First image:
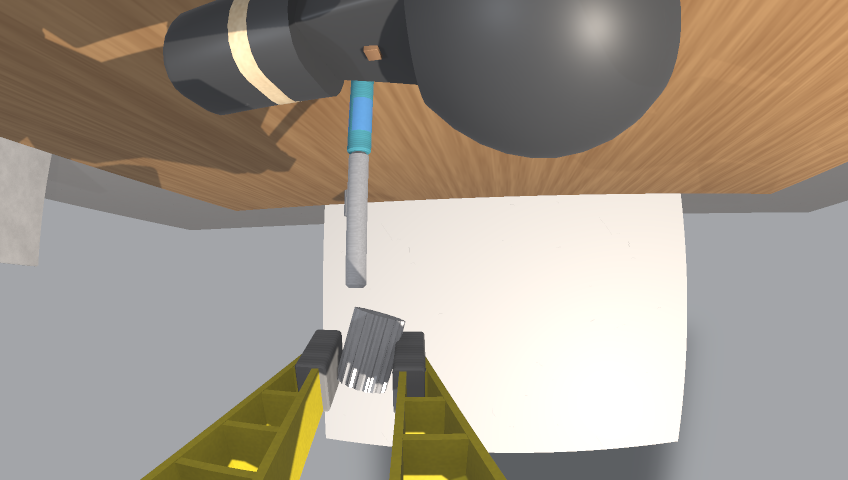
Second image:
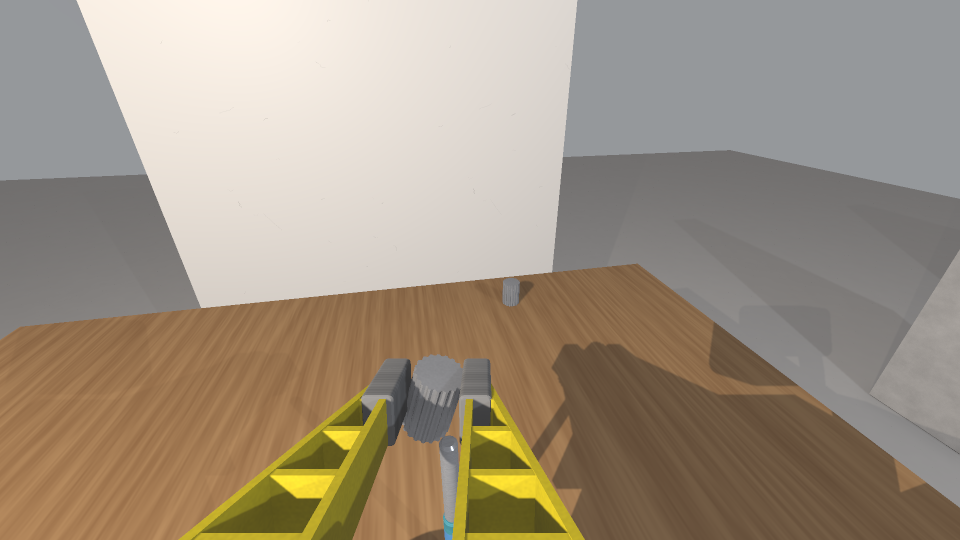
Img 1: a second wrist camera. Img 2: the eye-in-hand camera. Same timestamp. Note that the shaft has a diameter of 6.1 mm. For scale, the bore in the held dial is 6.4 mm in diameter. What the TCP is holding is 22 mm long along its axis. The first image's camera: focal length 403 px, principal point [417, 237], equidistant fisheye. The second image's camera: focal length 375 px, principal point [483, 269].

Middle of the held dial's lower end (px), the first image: [380, 314]
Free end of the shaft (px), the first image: [355, 288]
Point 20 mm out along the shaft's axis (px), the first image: [356, 357]
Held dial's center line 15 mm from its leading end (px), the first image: [366, 363]
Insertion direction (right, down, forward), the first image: [0.00, -0.99, 0.12]
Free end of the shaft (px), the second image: [448, 441]
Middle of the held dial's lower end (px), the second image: [425, 422]
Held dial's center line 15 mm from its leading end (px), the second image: [435, 388]
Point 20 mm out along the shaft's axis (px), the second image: [445, 395]
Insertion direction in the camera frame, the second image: [0.00, 0.89, 0.45]
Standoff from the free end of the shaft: 7.5 mm
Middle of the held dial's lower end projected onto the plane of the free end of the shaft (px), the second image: [427, 438]
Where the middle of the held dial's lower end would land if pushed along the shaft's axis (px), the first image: [380, 288]
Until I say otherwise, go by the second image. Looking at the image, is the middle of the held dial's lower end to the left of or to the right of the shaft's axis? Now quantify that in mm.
6.6 mm left
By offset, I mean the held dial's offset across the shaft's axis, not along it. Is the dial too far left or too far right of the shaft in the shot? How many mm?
Left, 6.6 mm
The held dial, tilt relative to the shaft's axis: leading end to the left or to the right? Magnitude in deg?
15° left
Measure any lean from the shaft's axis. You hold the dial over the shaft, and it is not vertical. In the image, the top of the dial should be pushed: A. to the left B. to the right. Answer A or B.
A
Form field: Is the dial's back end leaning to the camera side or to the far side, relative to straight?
The back end leans 3° to the camera side.
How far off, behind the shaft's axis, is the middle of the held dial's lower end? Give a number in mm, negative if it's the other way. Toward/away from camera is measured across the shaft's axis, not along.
2.3
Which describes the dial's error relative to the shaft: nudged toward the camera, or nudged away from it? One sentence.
It's nudged away from the camera.
